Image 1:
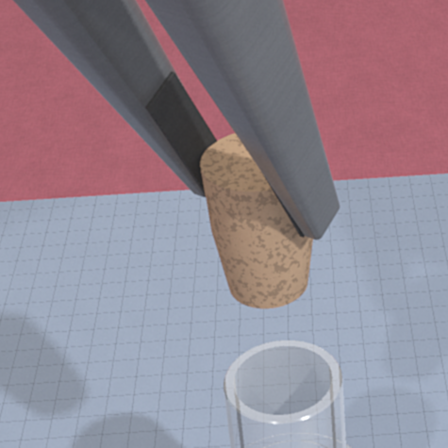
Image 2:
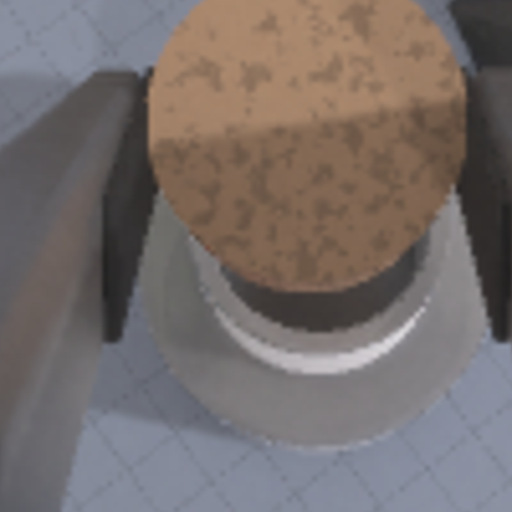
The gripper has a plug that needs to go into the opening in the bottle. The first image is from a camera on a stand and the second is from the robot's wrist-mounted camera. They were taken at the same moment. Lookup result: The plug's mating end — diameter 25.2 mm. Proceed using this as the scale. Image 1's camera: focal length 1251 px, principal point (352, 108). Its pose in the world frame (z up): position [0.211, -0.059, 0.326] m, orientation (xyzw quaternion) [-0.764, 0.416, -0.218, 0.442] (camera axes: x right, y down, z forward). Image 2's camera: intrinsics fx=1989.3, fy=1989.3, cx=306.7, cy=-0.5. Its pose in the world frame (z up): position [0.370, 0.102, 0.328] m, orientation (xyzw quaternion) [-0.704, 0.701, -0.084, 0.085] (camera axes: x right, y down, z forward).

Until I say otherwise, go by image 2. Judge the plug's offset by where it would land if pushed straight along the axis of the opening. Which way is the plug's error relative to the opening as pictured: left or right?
Left

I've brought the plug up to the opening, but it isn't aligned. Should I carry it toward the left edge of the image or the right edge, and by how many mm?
The right edge, 1.5 mm

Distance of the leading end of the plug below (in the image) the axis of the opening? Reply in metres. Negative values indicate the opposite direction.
0.0005

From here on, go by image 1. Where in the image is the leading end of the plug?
(268, 283)

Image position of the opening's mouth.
(282, 379)

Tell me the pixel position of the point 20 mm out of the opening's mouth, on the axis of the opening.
(277, 320)

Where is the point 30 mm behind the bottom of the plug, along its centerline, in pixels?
(259, 183)

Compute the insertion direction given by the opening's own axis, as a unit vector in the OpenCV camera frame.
[0.04, 0.86, 0.51]

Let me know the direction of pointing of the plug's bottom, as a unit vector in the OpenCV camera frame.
[0.04, 0.86, 0.51]

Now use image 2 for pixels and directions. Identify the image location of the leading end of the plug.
(307, 184)

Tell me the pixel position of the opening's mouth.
(320, 219)

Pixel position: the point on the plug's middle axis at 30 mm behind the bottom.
(307, 132)

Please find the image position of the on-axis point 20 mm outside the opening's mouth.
(321, 195)

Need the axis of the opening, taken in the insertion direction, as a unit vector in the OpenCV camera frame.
[0.00, 0.24, 0.97]

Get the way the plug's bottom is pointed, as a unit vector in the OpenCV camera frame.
[0.00, 0.24, 0.97]

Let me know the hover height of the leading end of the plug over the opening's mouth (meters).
0.0319 m

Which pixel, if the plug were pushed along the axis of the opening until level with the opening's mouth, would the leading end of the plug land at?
(307, 224)

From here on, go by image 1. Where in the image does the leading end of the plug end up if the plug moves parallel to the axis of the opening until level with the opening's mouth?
(277, 378)

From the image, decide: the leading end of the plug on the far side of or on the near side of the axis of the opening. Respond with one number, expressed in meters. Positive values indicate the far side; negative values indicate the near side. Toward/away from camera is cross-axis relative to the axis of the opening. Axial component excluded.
0.0005
